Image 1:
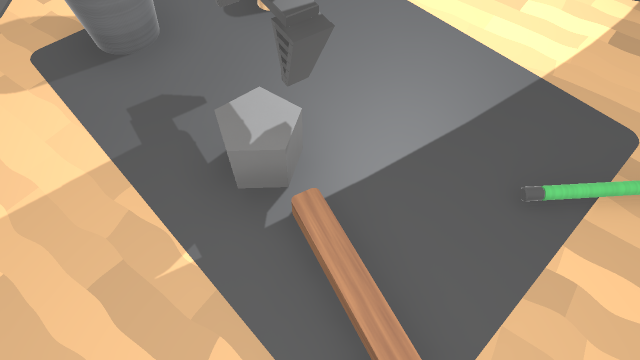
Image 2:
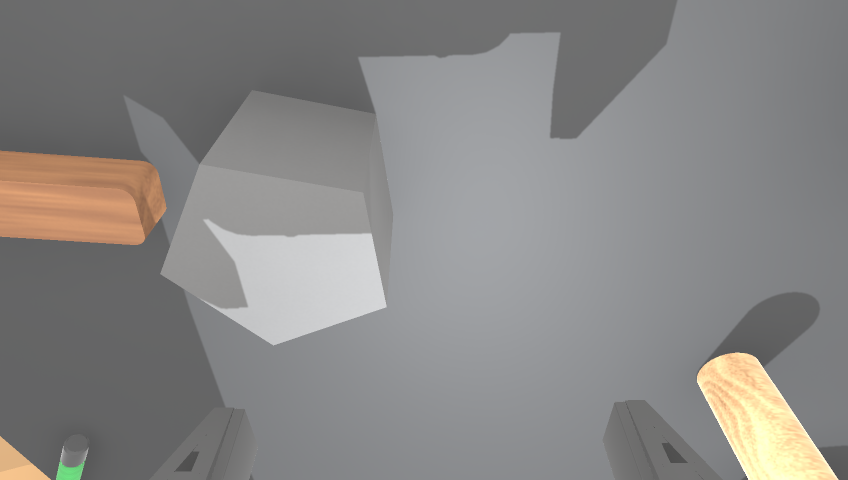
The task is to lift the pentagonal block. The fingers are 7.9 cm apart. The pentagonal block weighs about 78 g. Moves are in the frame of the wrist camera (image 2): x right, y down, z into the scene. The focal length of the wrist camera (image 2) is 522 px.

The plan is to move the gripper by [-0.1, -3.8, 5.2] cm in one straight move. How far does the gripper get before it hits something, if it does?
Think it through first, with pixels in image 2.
Path of the gripper's tip: [429, 423] to [426, 248]
Height above the table: 7.1 cm to 0.7 cm
After 2.8 cm, a finger hits the pentagonal block at [273, 314].
Answer: About 2.8 cm
